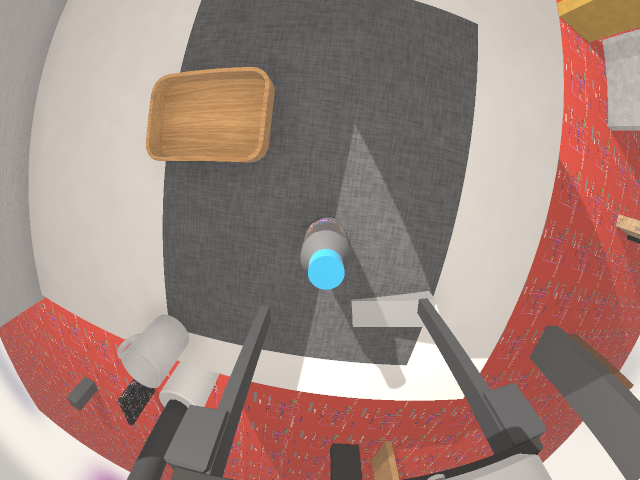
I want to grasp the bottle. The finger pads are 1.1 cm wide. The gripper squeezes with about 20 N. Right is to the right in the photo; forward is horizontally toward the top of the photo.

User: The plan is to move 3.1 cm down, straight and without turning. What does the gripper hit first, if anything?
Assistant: Nothing

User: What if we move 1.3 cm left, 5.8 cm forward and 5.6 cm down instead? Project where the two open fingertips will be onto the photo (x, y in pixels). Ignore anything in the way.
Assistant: [263, 210] and [386, 205]

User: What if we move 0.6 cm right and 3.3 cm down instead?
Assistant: [285, 291] and [411, 284]

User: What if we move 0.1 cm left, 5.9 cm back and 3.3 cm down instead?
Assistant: [281, 350] and [393, 345]

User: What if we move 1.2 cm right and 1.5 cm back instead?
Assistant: [289, 332] and [430, 323]

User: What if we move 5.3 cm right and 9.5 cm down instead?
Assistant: [342, 263] and [435, 258]

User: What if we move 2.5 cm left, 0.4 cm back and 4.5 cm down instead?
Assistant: [250, 287] and [370, 284]

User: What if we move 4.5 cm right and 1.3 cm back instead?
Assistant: [339, 330] and [470, 317]

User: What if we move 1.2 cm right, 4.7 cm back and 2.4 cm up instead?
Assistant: [289, 390] and [432, 379]
